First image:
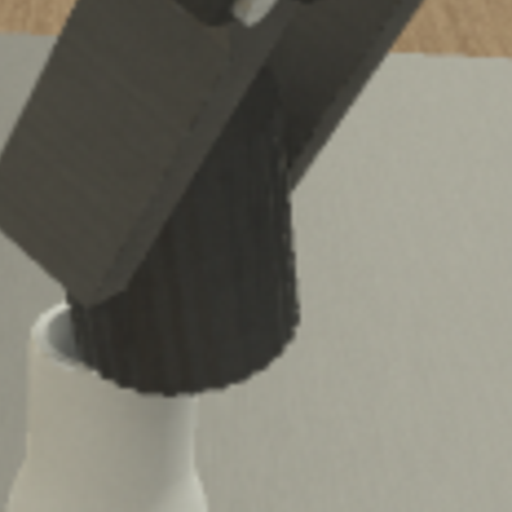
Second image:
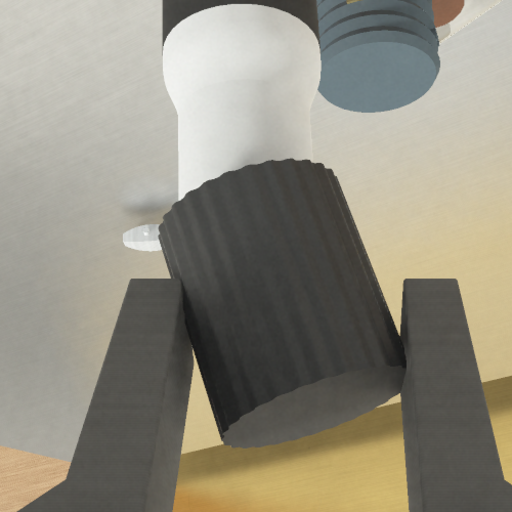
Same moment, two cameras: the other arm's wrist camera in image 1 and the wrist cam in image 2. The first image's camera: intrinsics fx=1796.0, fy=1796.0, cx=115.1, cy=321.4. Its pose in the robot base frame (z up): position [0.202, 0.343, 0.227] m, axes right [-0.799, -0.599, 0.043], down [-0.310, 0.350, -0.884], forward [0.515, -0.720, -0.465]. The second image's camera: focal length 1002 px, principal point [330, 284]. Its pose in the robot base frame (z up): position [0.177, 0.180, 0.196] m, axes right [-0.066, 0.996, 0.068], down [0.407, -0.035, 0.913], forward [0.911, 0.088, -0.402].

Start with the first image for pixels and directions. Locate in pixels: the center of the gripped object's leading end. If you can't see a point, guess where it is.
[186, 320]
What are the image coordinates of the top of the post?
[116, 333]
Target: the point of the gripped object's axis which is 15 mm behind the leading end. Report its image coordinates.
[172, 221]
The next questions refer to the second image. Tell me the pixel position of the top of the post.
[248, 211]
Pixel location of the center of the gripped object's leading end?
[249, 211]
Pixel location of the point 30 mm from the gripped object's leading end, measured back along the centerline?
[316, 400]
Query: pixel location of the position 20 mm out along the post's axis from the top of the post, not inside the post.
[252, 330]
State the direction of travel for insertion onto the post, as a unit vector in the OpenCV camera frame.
[-0.07, -0.91, 0.40]
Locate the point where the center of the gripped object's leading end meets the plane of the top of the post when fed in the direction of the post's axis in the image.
[248, 178]
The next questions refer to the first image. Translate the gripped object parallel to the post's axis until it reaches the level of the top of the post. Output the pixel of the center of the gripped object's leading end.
[183, 360]
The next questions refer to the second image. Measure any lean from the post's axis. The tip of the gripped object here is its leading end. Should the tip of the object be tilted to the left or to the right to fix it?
The tip should be tilted to the right.
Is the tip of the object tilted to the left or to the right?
The tip is tilted to the left.
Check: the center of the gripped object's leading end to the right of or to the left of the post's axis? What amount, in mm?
Right, 0.2 mm
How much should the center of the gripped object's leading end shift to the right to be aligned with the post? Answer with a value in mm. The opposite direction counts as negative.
-0.2
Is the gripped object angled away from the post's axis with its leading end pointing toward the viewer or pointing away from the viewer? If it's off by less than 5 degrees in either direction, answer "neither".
neither
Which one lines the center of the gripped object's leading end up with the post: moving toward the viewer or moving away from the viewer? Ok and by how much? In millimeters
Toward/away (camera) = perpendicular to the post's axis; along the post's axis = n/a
Away, 10.4 mm
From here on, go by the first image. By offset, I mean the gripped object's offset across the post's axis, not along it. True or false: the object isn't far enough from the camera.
True
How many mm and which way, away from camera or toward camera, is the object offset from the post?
5.9 mm toward the camera.
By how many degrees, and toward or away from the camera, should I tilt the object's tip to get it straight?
12 degrees, toward the camera.
